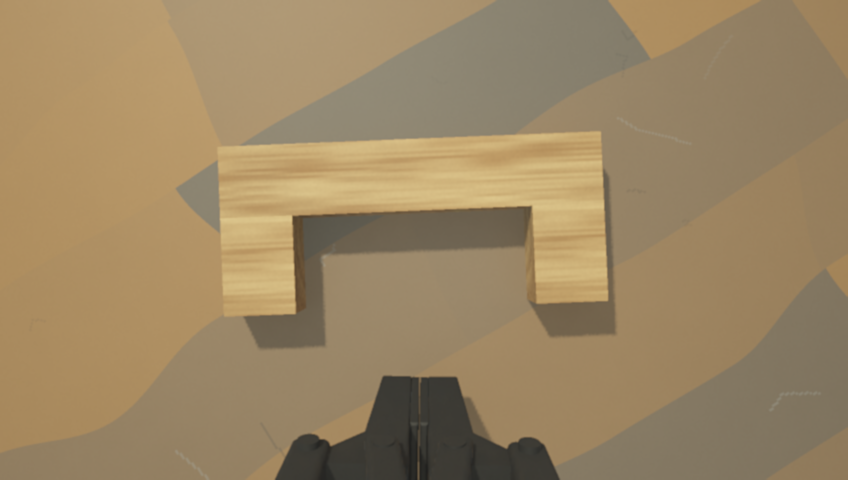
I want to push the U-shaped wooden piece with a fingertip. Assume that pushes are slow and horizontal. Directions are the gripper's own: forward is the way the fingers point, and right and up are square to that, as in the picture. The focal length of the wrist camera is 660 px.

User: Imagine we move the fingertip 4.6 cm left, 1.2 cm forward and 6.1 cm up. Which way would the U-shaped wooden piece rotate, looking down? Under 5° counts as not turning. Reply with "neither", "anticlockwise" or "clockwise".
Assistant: clockwise

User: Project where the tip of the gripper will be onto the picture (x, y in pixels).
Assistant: (251, 180)
